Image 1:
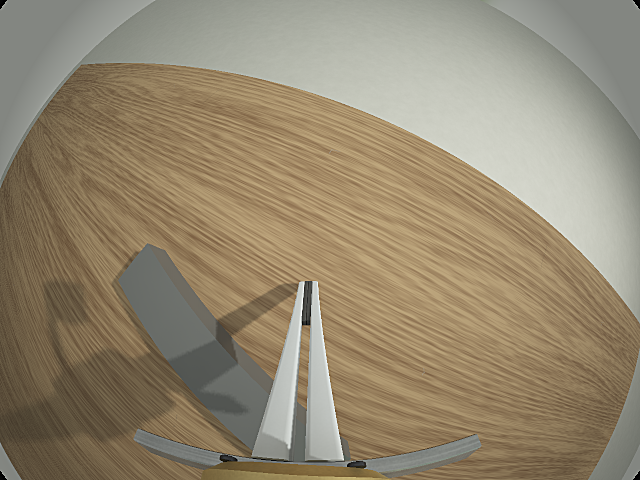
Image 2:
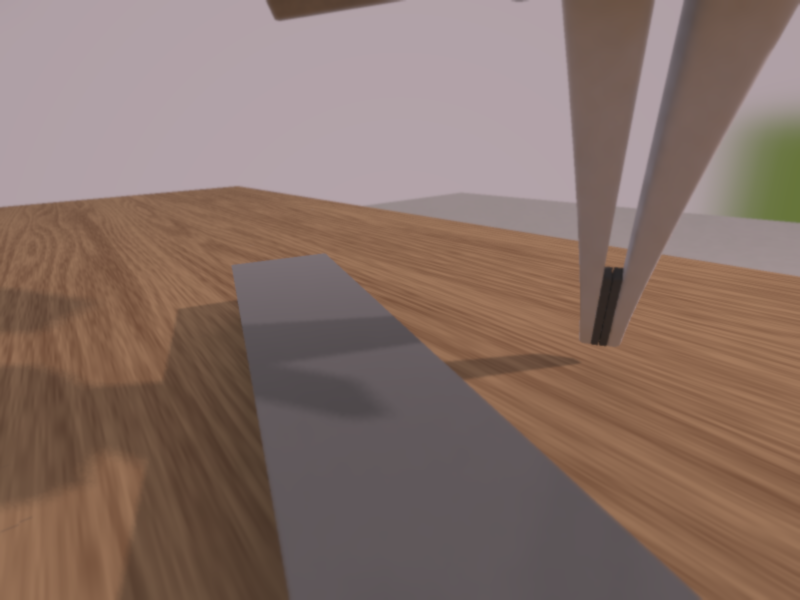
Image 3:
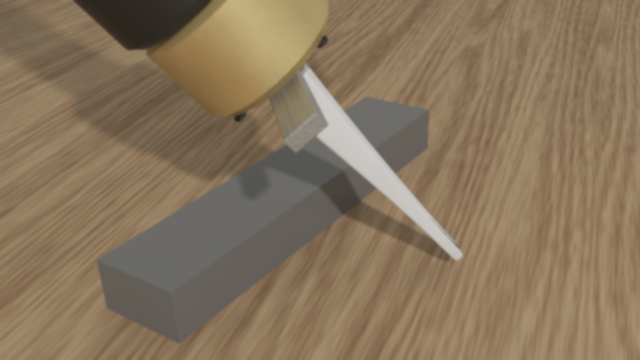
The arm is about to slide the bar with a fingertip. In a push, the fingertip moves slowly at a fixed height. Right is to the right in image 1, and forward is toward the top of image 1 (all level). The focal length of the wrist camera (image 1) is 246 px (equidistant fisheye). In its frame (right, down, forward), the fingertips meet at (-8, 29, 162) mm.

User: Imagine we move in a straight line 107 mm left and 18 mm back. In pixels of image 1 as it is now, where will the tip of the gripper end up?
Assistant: (169, 301)

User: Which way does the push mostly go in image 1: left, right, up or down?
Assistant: left

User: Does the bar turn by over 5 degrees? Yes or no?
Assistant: Yes
